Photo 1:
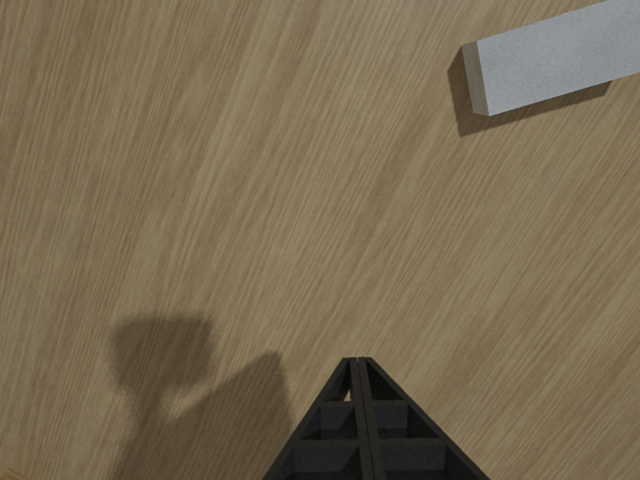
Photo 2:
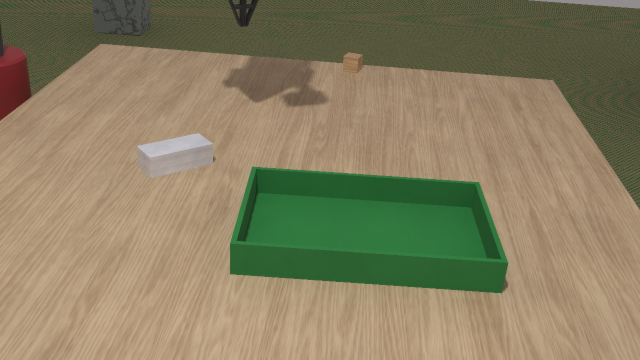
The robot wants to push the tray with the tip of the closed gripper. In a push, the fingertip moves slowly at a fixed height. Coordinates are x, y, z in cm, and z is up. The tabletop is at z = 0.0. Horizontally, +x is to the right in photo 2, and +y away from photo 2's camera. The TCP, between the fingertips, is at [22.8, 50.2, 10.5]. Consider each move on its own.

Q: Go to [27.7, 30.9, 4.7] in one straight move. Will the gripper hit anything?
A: No.

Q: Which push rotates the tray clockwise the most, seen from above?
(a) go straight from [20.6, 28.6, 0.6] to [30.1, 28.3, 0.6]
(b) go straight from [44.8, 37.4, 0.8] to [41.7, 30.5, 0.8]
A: (b)

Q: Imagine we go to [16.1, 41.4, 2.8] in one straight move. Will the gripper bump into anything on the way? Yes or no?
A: No

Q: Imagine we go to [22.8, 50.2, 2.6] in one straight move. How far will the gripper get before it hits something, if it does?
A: All the way

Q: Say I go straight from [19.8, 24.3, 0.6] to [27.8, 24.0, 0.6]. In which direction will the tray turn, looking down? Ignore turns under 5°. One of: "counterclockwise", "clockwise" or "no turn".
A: counterclockwise

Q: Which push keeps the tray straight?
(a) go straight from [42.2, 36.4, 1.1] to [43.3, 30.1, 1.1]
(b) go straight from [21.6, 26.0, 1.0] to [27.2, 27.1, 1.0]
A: (b)

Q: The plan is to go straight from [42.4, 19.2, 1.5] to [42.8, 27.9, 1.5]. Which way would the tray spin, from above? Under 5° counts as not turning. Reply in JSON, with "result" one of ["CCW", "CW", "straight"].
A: {"result": "CCW"}

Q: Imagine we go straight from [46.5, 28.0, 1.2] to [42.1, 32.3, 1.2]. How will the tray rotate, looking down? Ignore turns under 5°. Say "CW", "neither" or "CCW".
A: CCW

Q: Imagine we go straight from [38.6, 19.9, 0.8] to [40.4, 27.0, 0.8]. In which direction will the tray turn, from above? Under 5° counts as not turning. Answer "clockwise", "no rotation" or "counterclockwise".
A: counterclockwise

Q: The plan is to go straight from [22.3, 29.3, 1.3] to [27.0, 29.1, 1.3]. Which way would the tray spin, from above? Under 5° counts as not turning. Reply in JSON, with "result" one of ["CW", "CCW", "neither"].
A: {"result": "neither"}

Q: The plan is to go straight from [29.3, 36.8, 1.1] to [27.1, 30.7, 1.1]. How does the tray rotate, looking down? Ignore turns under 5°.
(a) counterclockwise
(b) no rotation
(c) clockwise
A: a
